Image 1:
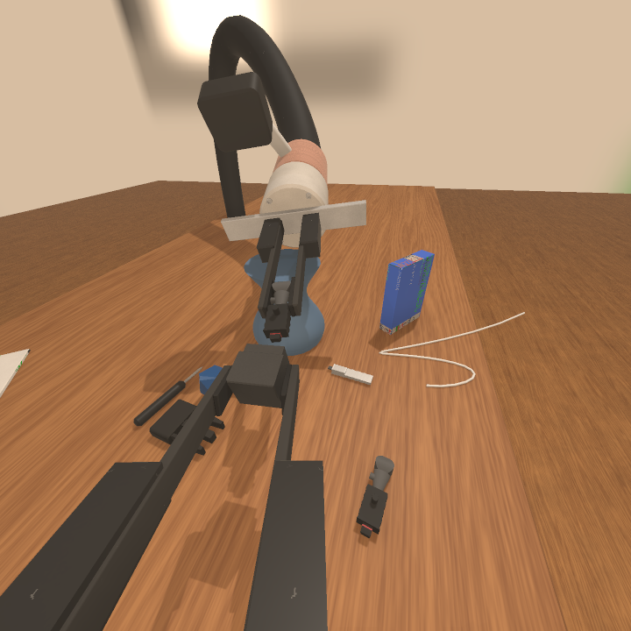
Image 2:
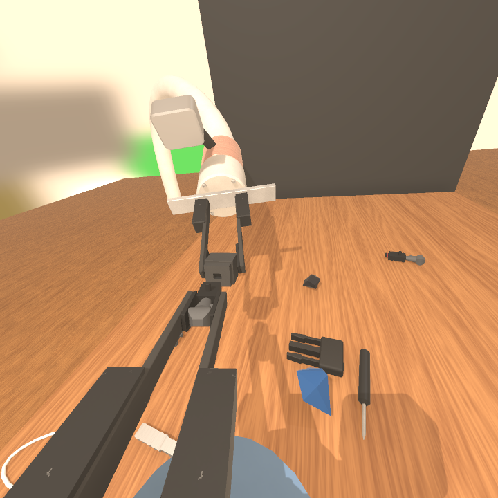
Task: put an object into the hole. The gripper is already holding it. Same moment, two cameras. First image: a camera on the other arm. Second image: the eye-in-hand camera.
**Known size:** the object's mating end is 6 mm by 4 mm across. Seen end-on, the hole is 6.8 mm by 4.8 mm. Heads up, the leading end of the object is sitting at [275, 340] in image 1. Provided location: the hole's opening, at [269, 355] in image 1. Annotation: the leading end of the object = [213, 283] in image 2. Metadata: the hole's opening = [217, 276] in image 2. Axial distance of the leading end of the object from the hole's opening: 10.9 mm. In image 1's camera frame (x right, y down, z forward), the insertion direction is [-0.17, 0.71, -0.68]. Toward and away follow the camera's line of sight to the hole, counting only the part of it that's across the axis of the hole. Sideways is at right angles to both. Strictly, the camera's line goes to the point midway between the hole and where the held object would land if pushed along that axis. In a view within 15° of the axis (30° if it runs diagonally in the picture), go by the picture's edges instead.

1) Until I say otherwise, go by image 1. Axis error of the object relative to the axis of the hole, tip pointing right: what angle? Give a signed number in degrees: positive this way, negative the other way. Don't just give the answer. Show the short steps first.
Tip at [275, 340]
30 mm back along its center line: [281, 302]
If it were straight, that would be at [287, 305]
The difference has a component of 7.1 px left
At about 1.55 px/mm, that's 7.1 / 1.55 = 4.6 mm
Its rear end leans asin(4.6 / 30) = 9° that way, so its tip points right
Final answer: 9
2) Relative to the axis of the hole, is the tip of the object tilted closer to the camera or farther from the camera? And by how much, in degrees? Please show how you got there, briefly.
Tip at [275, 340]
30 mm back along its center line: [281, 302]
If it were straight, that would be at [287, 305]
The difference has a component of 0.2 px closer to the camera
At about 1.06 px/mm, that's 0.2 / 1.06 = 0.2 mm
Its rear end leans asin(0.2 / 30) = 0° that way
Final answer: 0 deg
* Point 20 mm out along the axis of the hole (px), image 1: [279, 328]
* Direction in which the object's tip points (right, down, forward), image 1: [-0.03, 0.76, -0.65]
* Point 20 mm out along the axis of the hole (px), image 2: [209, 289]
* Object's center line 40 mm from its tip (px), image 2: [201, 314]
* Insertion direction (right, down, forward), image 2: [0.15, -0.36, 0.92]
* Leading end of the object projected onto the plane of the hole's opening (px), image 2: [217, 276]
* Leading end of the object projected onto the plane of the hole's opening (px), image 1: [269, 356]
